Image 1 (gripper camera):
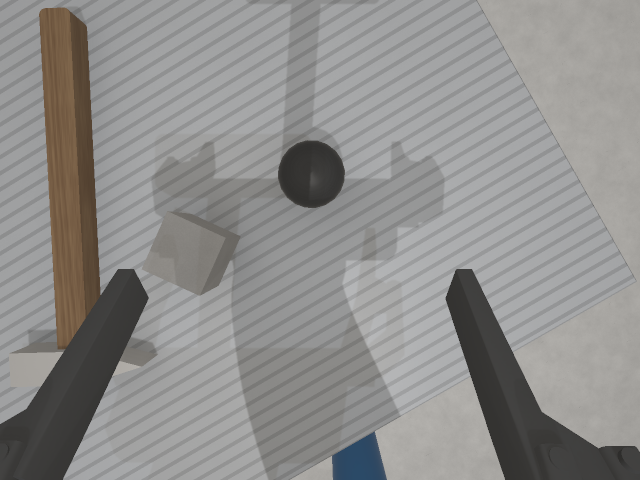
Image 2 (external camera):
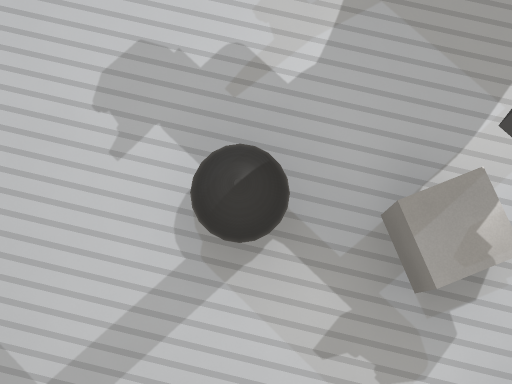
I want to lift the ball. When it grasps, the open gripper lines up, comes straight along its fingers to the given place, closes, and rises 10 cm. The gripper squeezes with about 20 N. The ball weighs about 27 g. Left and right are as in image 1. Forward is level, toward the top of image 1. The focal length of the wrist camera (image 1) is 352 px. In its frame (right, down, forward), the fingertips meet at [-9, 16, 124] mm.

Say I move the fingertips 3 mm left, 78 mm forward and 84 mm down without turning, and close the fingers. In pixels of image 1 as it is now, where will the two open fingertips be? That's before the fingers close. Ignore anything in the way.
[207, 128] and [394, 128]

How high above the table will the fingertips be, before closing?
49 mm

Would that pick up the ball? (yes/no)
no
